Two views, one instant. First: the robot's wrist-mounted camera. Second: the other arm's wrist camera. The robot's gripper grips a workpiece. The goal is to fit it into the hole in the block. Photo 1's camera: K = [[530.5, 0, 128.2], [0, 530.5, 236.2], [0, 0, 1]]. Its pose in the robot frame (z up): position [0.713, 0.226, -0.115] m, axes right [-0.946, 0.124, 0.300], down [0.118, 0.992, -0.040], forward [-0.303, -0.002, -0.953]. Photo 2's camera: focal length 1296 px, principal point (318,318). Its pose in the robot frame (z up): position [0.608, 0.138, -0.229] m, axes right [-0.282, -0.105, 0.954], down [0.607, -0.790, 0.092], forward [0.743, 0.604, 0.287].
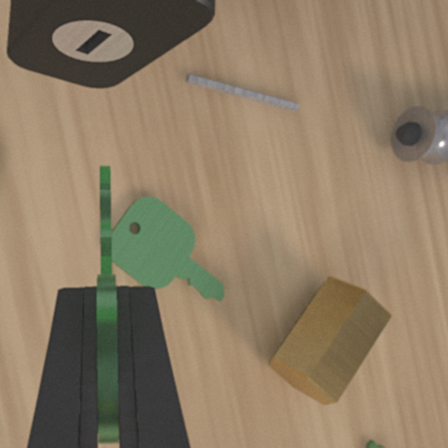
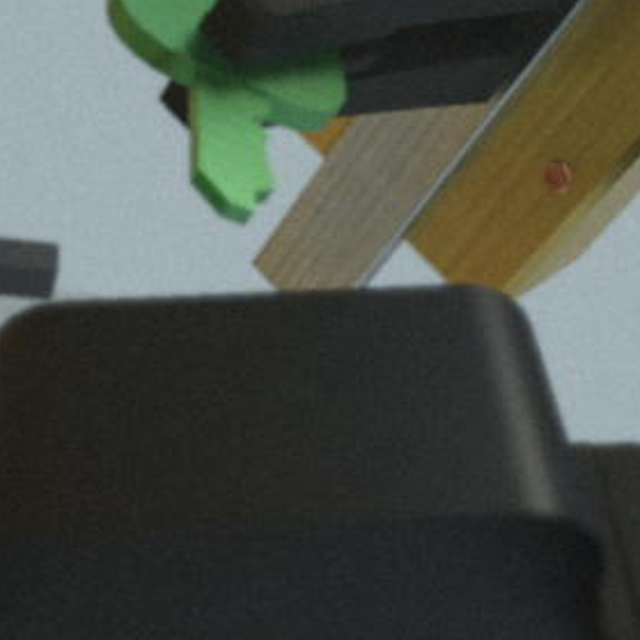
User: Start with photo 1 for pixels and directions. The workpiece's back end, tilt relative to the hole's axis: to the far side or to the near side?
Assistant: far side
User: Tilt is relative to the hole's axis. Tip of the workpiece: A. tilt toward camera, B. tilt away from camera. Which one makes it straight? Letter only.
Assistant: B
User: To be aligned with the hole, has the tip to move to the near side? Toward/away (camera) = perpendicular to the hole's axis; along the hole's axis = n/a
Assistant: yes
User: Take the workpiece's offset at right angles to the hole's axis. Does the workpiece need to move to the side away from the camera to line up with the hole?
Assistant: No
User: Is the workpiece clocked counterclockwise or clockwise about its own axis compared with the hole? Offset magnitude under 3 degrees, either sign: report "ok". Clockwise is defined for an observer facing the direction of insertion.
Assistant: counterclockwise
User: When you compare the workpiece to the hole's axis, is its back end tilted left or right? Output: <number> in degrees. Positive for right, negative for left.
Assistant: 3.7
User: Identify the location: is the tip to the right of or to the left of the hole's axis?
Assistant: right
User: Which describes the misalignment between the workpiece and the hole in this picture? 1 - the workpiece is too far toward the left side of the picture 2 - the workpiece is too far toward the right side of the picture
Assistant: 2
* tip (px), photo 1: (104,167)
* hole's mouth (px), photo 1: (93,42)
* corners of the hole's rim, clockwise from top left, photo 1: (74,50), (98,29), (112,34), (87,54)
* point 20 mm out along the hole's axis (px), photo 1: (86,152)
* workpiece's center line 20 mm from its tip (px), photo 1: (106,283)
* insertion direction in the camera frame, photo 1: [0.04, -0.99, 0.14]
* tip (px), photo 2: (237,214)
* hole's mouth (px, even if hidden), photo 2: (245,423)
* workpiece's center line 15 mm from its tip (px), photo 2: (232,113)
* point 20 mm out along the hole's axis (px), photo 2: (237,261)
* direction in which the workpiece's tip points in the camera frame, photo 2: [0.07, 0.69, -0.72]
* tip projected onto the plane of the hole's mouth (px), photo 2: (247,388)
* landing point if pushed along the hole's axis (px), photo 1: (111,48)
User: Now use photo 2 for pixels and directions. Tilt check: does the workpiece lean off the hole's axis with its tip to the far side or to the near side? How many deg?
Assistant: 4.0 degrees to the far side
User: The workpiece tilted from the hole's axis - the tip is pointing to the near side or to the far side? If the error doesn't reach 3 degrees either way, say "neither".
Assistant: far side
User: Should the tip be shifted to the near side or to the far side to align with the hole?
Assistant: far side
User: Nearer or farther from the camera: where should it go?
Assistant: farther
